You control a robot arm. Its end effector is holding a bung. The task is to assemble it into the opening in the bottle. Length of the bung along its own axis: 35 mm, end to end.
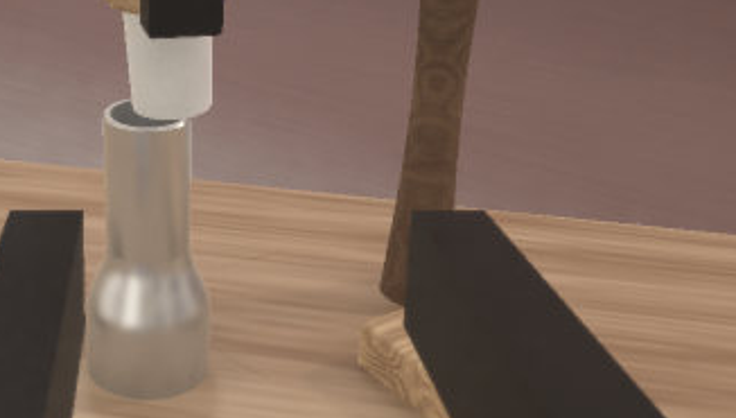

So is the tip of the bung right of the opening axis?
yes

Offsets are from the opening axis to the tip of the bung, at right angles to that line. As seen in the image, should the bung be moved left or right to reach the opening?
Left

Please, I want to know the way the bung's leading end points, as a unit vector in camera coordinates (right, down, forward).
[0.06, 0.88, 0.48]

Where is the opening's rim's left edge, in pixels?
[109, 112]

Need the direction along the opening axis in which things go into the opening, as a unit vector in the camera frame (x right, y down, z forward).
[0.00, 0.88, 0.47]

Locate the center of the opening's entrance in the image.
[147, 113]

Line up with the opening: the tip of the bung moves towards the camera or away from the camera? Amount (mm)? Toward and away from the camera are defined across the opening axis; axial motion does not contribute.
away, 39.3 mm

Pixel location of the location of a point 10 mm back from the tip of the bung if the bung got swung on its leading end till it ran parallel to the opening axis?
[172, 57]

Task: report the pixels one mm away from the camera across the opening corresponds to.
1.6

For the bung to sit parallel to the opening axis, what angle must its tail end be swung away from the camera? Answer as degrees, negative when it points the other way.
1

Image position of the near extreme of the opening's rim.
[147, 127]

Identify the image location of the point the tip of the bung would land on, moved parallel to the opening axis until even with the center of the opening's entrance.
[171, 184]

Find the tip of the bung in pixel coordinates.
[172, 104]

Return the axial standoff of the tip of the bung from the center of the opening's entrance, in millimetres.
17.7 mm

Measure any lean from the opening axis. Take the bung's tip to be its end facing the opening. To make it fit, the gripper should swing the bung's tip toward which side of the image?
Left

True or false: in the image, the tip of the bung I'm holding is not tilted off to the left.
True
